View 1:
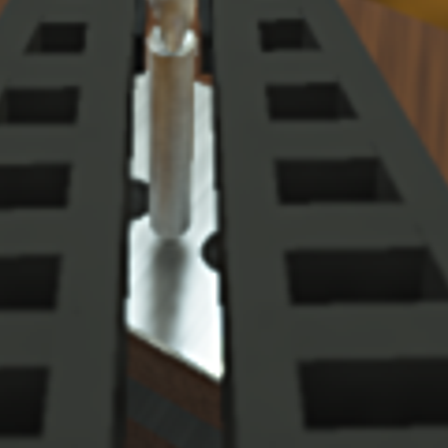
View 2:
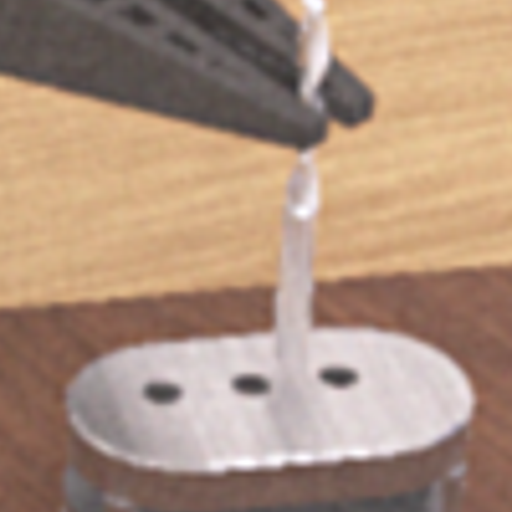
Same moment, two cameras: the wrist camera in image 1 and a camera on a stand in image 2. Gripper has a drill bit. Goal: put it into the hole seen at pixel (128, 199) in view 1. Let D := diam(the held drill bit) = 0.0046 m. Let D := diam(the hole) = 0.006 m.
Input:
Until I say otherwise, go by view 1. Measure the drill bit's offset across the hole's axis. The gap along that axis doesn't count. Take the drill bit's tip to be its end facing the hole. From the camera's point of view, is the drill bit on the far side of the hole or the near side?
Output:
The near side

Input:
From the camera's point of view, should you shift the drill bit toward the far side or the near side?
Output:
The far side

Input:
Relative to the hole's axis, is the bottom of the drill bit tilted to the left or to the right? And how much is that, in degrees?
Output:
0 deg

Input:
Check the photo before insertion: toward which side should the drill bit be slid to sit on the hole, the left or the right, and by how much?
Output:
The left, 4.5 mm
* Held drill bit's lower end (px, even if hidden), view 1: [170, 223]
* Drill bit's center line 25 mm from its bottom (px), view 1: [171, 43]
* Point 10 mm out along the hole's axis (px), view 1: [127, 133]
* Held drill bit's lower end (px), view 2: [289, 359]
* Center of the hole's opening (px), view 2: [338, 376]
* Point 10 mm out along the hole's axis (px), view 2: [343, 317]
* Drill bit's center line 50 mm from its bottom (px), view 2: [310, 52]
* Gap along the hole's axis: 2.4 mm
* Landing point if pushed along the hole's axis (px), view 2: [288, 373]
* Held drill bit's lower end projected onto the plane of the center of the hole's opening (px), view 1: [170, 239]
